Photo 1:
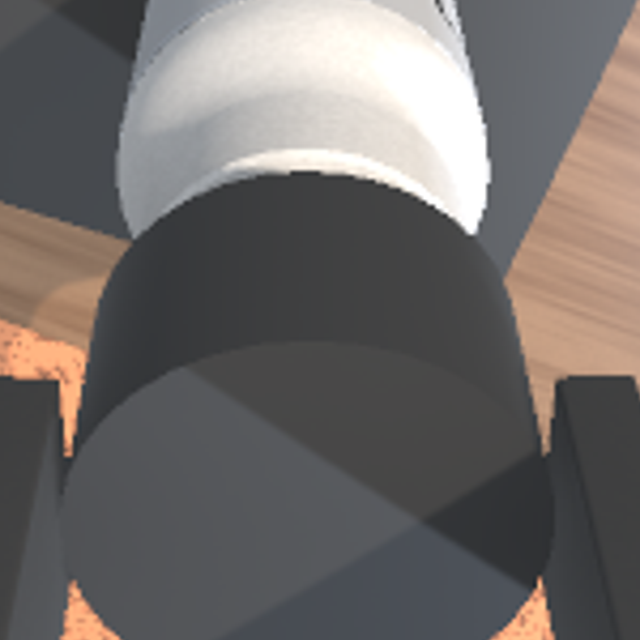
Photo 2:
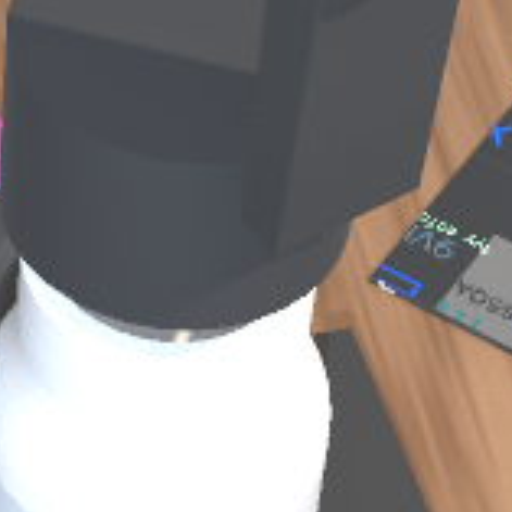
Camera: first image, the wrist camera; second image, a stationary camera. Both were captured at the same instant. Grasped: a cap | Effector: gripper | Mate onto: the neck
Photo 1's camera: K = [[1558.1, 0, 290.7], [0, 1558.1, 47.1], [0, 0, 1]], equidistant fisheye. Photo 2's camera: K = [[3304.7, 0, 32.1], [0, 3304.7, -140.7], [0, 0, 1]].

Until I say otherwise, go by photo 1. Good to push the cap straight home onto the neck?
Yes. It's lined up and straight, so push it straight on.
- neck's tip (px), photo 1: [304, 303]
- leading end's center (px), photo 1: [304, 354]
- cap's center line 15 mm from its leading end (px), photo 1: [306, 460]
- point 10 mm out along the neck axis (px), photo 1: [305, 366]
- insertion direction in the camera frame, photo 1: [0.00, -0.42, 0.91]
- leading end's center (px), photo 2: [174, 198]
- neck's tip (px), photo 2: [169, 249]
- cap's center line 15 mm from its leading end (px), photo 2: [185, 98]
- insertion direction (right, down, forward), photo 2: [-0.04, 0.76, 0.65]
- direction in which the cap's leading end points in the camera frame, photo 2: [-0.04, 0.76, 0.65]
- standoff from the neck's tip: 8.1 mm
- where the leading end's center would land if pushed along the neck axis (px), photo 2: [169, 249]
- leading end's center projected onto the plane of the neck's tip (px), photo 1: [304, 303]
